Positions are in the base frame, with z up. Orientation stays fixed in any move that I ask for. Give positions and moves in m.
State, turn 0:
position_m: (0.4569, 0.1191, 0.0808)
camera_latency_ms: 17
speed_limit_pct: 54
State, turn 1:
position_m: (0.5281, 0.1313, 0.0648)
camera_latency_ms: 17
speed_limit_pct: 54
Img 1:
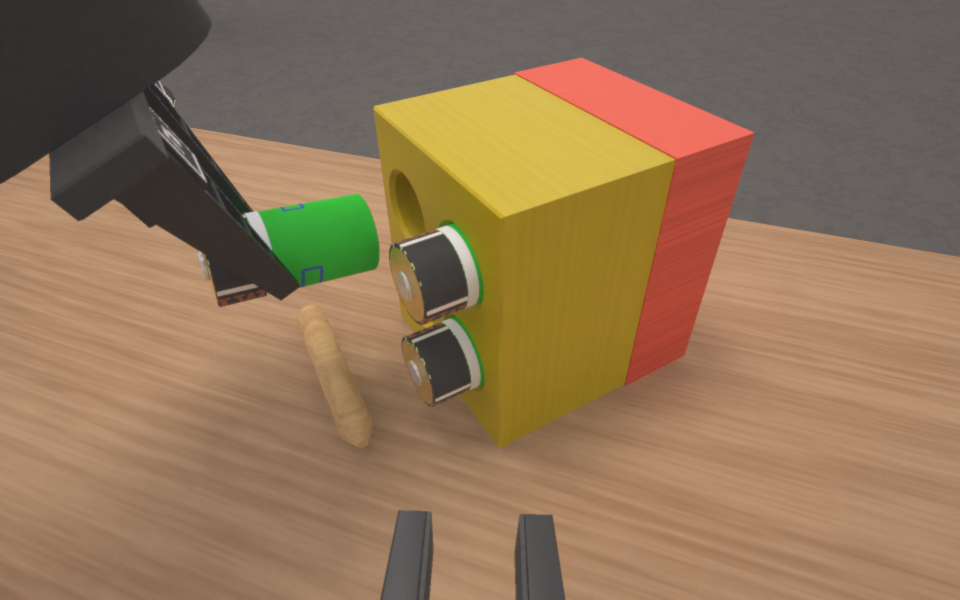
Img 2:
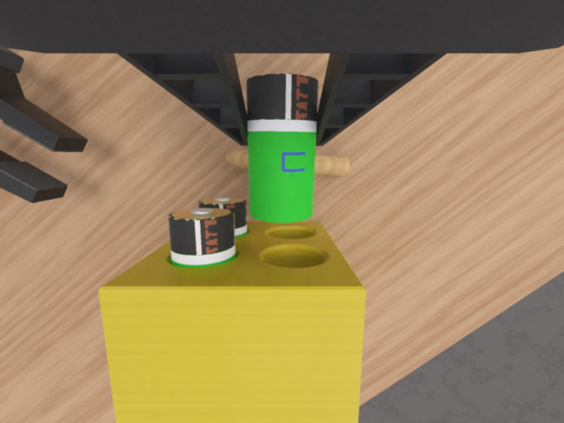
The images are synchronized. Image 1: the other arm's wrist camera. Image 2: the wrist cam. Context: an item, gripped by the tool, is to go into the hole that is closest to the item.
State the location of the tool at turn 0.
(0.4569, 0.1191, 0.0808)
